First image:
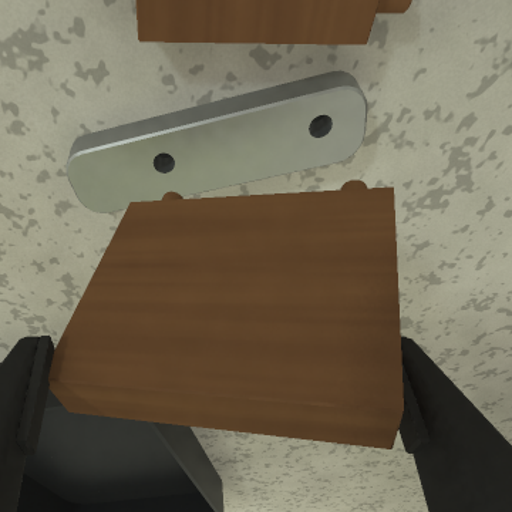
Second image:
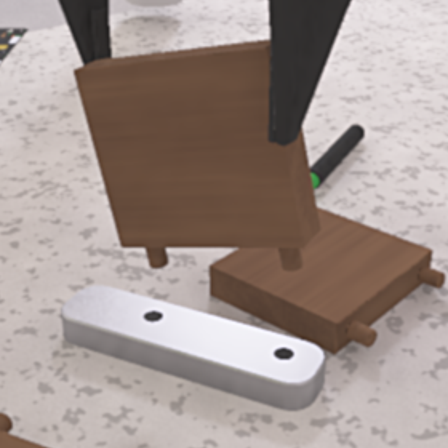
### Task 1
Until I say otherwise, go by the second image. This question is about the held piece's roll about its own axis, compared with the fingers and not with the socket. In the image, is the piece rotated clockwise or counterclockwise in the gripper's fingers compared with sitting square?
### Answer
counterclockwise
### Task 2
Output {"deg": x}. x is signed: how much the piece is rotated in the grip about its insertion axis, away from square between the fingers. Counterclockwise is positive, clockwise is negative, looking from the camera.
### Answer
{"deg": 14}
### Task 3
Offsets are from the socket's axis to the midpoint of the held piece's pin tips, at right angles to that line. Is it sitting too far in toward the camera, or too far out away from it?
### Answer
Too far in toward the camera
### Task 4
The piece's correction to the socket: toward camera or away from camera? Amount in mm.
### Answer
Away from camera, 1 mm.
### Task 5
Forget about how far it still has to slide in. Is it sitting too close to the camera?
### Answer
Yes
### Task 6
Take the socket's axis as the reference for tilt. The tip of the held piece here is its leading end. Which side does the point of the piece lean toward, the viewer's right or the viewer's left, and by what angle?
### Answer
The viewer's right, 12°
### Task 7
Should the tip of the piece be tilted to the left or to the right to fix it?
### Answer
The tip should be tilted to the left.
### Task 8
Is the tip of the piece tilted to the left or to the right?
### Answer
The tip is tilted to the right.
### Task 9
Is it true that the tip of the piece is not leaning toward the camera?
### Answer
No
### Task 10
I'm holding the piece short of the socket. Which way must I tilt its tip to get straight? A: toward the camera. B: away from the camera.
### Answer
B
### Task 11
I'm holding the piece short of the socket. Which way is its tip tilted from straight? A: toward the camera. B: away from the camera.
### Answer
A
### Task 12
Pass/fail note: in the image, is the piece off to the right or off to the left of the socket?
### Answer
Off to the right
